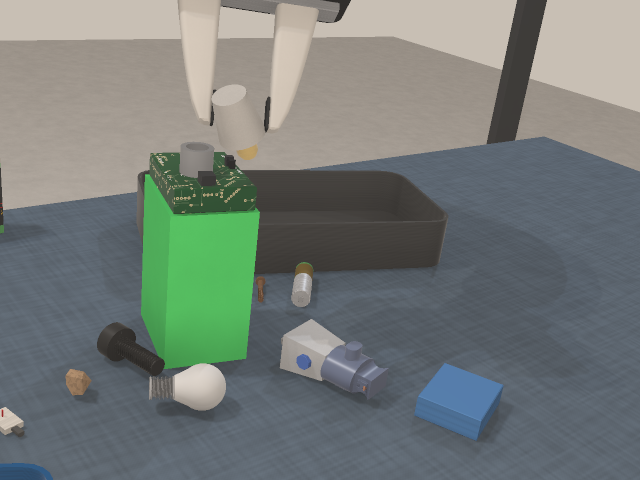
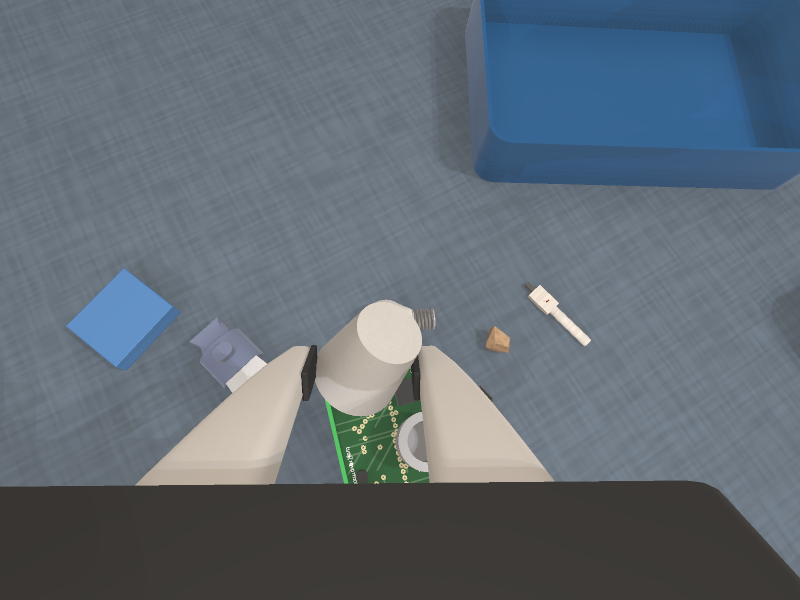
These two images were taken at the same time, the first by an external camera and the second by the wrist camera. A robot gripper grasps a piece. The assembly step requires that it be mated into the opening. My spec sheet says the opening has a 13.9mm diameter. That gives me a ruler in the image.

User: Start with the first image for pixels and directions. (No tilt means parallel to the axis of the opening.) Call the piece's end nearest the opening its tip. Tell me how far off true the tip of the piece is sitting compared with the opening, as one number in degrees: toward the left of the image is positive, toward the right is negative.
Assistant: -19.4°
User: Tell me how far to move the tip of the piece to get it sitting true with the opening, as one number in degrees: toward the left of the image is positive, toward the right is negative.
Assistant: 19.4°
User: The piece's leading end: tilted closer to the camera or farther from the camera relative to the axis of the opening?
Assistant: Farther
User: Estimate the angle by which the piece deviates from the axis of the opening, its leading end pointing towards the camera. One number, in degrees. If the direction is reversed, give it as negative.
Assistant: -20.1
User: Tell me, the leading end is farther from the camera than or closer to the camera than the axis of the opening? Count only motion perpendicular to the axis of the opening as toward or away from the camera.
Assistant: Closer
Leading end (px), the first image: (249, 155)
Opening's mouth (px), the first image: (197, 146)
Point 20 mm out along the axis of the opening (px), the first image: (199, 114)
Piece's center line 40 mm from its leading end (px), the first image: (230, 99)
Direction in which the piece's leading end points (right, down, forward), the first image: [0.20, 0.69, 0.70]
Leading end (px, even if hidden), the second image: (340, 393)
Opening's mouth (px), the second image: (427, 441)
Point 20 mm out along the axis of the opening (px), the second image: (435, 440)
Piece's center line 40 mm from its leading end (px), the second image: (385, 337)
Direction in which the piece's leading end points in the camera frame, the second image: [-0.41, 0.54, 0.74]
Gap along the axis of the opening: 2.3 mm
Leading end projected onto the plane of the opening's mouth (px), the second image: (341, 394)
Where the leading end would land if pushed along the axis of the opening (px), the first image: (248, 158)
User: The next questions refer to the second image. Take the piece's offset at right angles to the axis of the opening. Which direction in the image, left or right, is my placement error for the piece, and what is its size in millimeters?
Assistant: Left, 30.2 mm
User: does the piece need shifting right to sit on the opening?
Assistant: yes
